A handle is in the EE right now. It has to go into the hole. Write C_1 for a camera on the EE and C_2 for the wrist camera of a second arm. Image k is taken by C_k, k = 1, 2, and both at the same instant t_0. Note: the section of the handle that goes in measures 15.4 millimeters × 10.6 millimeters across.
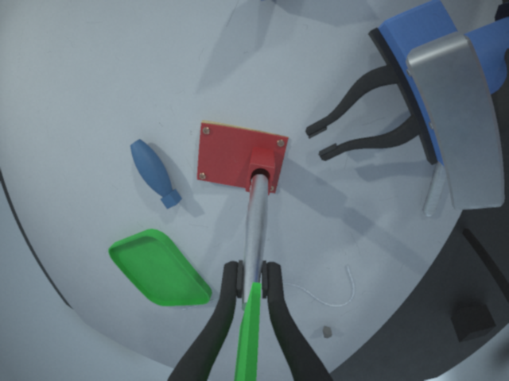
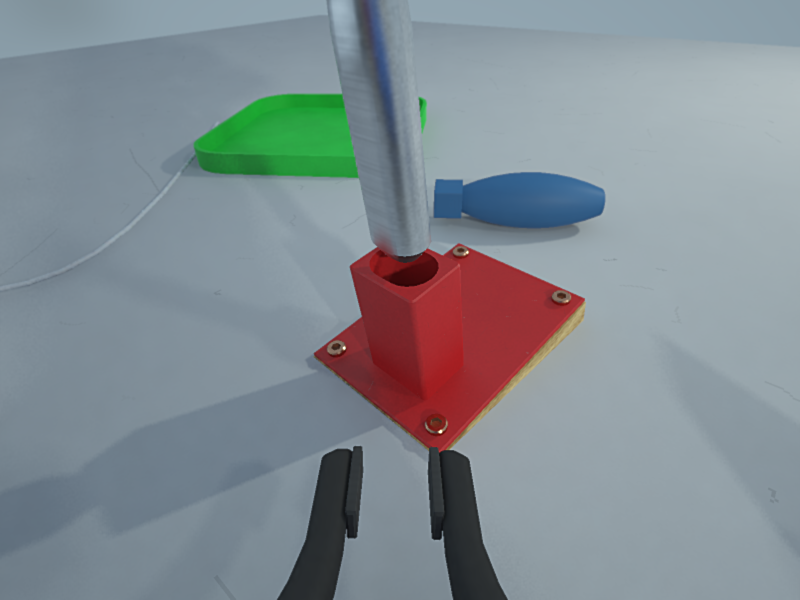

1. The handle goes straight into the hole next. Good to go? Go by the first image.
Yes. It's lined up and straight, so push it straight in.

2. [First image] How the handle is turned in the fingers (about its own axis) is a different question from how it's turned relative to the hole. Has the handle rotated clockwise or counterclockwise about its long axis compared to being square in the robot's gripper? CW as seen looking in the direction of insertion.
Clockwise

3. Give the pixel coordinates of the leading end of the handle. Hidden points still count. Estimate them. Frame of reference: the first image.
(259, 182)

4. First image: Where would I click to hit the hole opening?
(259, 180)

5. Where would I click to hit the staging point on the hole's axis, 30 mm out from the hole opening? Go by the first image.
(258, 203)

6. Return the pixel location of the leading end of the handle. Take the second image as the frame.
(402, 252)

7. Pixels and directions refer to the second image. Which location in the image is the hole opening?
(403, 264)

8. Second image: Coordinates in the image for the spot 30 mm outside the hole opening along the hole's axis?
(386, 145)

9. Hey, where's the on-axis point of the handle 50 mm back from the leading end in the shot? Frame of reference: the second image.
(367, 7)

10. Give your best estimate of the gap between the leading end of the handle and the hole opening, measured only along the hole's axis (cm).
0.35 cm

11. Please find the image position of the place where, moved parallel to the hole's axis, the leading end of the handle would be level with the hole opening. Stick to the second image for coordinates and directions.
(404, 263)

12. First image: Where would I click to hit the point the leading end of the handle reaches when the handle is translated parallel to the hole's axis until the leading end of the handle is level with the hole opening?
(259, 180)
